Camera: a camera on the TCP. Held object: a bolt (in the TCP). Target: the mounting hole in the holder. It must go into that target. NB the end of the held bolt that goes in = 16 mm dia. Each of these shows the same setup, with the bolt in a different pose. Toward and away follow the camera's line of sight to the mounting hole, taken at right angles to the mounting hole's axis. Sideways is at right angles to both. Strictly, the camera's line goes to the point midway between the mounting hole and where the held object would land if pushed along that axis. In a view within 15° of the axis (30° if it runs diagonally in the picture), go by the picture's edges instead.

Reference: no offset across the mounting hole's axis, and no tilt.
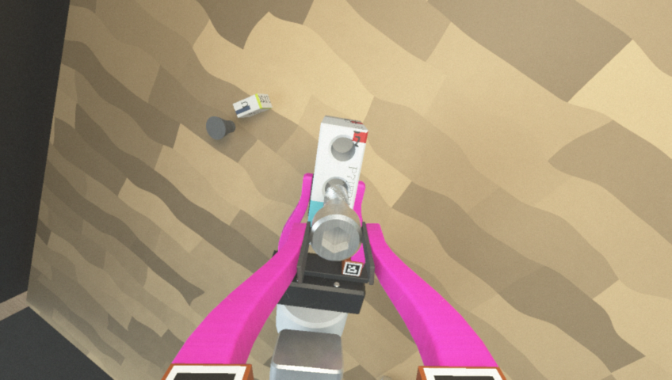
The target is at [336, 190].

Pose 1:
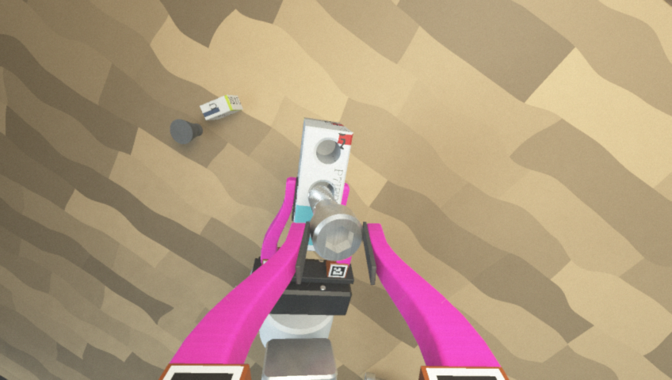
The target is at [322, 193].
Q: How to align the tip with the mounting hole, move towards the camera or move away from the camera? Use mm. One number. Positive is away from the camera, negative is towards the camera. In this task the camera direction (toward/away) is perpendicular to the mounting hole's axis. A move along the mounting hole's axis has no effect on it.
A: +1.4

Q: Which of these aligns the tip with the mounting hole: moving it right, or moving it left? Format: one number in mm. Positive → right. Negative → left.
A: +2.4

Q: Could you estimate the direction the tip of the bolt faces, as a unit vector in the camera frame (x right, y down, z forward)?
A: [-0.22, -0.33, 0.92]

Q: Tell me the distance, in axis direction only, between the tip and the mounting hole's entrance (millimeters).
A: 6.8 mm

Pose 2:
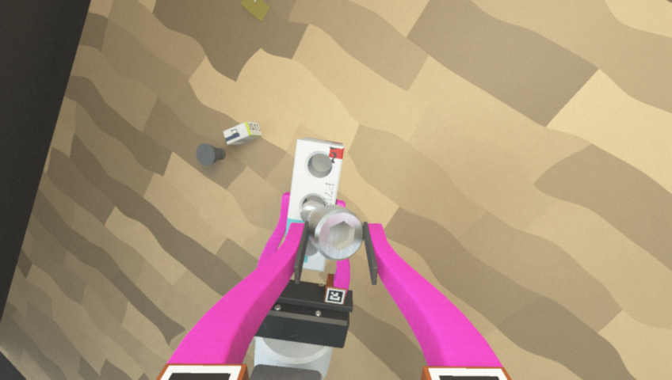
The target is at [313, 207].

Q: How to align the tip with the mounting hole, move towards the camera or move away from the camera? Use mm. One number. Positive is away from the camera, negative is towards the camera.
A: -1.8

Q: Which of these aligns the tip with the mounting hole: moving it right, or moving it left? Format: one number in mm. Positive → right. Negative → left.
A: +0.7

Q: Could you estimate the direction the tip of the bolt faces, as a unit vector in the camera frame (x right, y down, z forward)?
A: [-0.33, -0.11, 0.94]

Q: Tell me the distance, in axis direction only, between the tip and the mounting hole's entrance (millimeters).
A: 4.7 mm

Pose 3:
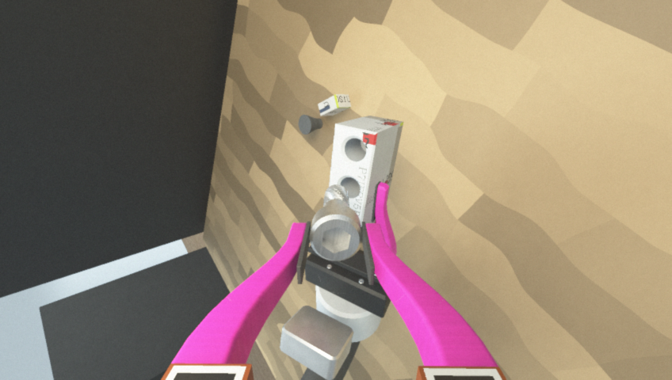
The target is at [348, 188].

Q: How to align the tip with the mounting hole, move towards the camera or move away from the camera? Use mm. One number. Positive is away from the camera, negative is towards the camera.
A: +1.2

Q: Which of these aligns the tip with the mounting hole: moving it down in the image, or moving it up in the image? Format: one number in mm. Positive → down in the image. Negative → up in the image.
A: +1.5

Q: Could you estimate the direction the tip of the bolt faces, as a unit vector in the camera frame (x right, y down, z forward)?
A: [0.01, -0.35, 0.94]

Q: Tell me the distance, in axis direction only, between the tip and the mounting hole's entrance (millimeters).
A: 18.7 mm

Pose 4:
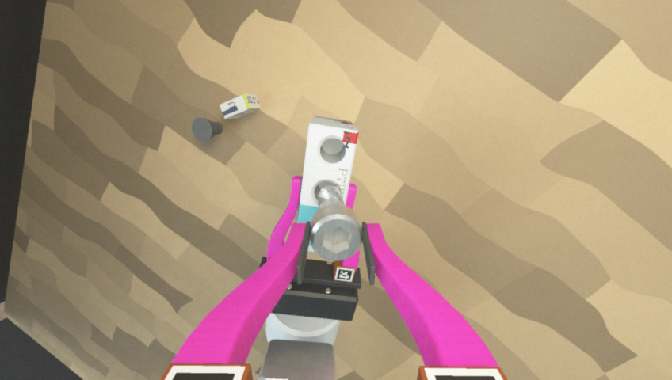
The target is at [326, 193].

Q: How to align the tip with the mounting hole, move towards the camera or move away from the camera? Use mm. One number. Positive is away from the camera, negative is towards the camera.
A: -1.0

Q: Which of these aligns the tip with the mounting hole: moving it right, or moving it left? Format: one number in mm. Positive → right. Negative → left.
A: -2.2

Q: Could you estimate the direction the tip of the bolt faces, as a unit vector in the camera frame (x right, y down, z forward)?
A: [-0.08, -0.34, 0.94]

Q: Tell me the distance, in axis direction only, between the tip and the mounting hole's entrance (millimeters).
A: 0.6 mm

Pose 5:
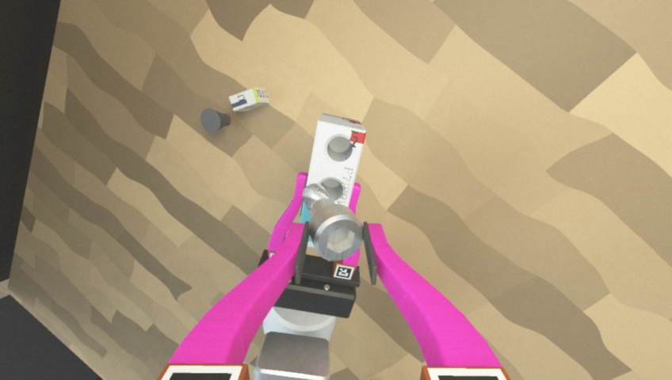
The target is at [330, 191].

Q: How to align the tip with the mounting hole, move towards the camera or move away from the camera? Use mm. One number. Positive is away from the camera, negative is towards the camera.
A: -1.7

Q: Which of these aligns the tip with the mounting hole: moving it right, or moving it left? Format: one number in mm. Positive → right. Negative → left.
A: +10.9

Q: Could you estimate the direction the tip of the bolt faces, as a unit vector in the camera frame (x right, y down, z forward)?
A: [-0.29, -0.36, 0.89]

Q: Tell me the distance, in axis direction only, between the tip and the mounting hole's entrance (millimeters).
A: 4.7 mm
